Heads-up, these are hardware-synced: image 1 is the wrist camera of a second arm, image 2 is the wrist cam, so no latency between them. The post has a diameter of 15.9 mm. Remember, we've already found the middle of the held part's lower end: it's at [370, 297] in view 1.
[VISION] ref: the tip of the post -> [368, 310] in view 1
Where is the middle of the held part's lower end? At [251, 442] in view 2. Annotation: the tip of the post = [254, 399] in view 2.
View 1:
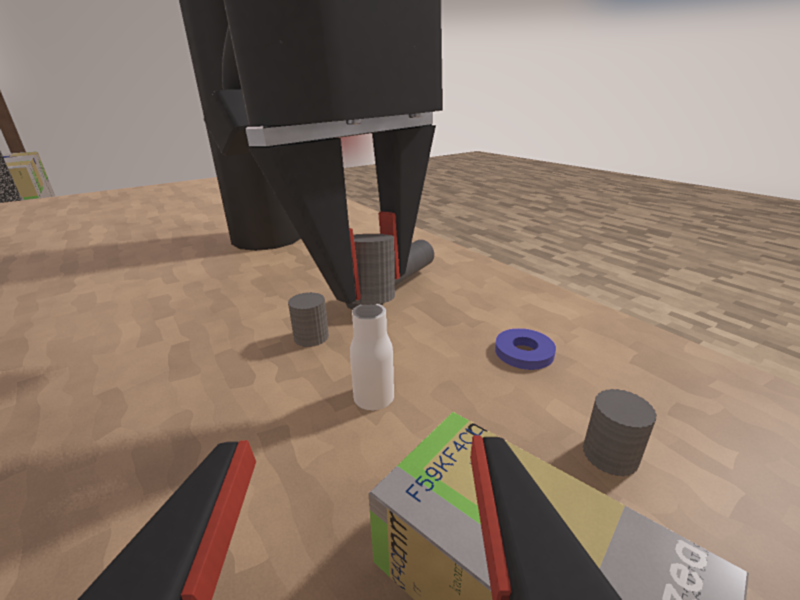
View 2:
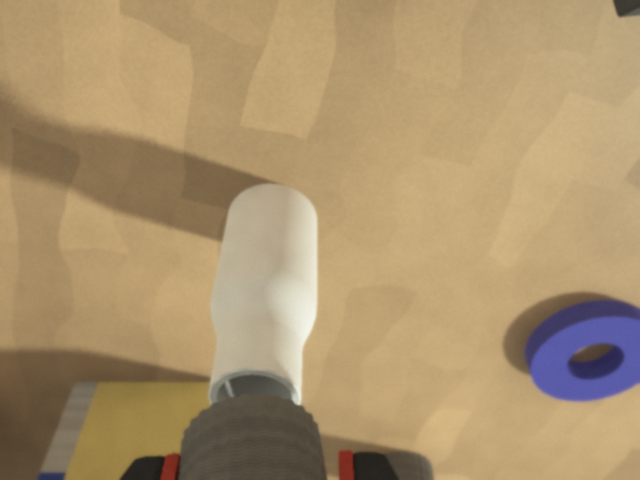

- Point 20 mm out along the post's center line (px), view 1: [366, 271]
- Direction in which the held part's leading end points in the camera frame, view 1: [0.01, 0.95, 0.31]
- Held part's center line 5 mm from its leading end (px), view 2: [252, 468]
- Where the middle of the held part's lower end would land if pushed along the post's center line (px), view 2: [255, 404]
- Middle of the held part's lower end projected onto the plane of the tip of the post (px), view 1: [371, 311]

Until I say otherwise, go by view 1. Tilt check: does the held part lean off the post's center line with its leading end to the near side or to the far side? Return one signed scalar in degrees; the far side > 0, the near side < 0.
-9.4

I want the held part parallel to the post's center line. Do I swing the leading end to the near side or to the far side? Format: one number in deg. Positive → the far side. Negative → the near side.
9.4

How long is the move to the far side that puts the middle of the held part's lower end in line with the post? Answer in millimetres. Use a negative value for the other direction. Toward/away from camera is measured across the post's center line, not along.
0.9

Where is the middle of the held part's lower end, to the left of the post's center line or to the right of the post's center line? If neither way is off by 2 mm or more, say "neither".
neither

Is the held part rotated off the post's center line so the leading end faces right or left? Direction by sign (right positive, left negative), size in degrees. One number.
-1.3
